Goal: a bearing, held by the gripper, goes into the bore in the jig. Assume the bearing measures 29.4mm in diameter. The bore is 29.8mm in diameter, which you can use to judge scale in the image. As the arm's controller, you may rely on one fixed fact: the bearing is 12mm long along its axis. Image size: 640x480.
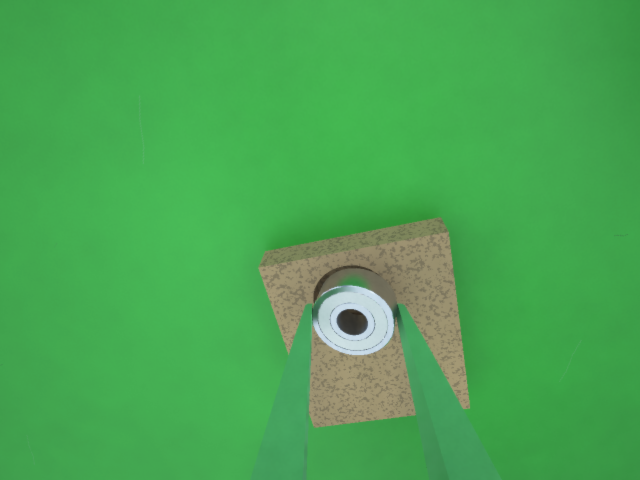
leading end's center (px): (357, 302)
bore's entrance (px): (351, 299)
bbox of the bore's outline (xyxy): [313, 265, 390, 330]
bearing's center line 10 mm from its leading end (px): (353, 318)
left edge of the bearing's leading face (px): (319, 299)
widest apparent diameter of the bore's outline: 77 px
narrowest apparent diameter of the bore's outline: 65 px
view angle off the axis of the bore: 33°
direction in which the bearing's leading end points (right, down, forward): [0.22, -0.43, 0.88]
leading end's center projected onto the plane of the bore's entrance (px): (357, 296)
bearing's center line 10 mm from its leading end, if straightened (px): (357, 318)
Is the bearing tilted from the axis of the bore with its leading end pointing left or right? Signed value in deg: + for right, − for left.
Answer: 9
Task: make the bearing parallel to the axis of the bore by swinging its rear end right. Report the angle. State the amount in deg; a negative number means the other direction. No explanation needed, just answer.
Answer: 9
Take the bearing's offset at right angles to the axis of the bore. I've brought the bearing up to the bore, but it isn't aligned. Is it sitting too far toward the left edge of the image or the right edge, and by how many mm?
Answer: The right edge, 2.2 mm
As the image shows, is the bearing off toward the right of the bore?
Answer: Yes
